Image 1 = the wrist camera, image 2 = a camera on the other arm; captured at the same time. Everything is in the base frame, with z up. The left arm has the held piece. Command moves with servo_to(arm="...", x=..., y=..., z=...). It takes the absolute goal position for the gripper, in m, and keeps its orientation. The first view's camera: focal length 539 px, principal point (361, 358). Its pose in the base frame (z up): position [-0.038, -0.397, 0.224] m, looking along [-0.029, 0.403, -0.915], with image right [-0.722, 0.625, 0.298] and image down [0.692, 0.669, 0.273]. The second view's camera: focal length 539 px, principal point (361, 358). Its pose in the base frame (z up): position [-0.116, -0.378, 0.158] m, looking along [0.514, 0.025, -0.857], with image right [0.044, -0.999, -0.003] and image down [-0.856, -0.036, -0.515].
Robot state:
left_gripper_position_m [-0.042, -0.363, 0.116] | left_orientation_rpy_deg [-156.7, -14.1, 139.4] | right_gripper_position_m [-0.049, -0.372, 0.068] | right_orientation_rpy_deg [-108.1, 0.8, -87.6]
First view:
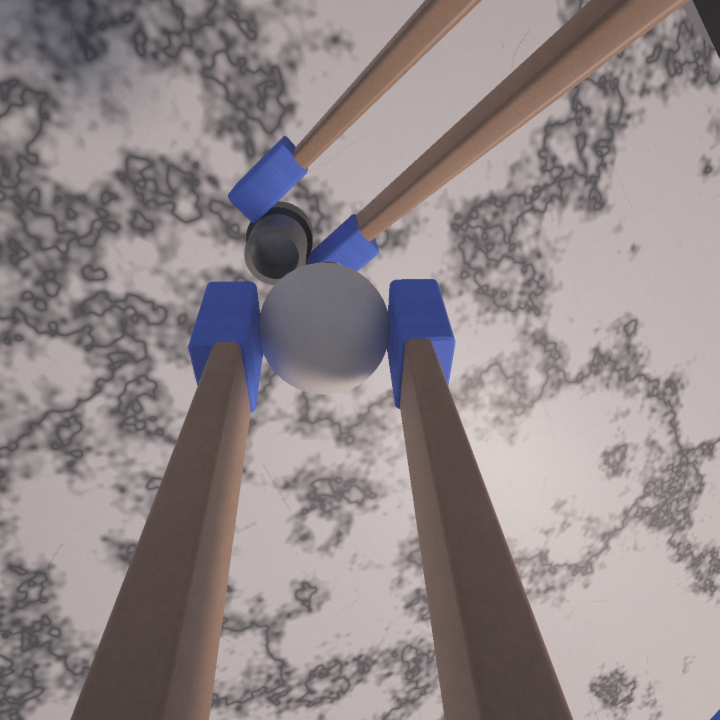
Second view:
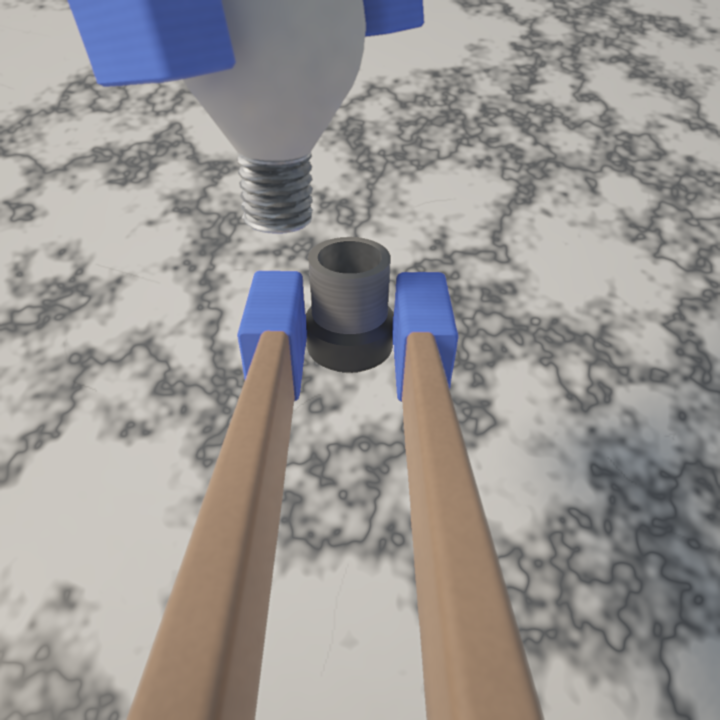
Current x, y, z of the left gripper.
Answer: [-0.042, -0.363, 0.116]

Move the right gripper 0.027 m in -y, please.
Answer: servo_to(arm="right", x=-0.049, y=-0.399, z=0.068)

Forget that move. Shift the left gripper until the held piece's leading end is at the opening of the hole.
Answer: servo_to(arm="left", x=-0.037, y=-0.375, z=0.102)
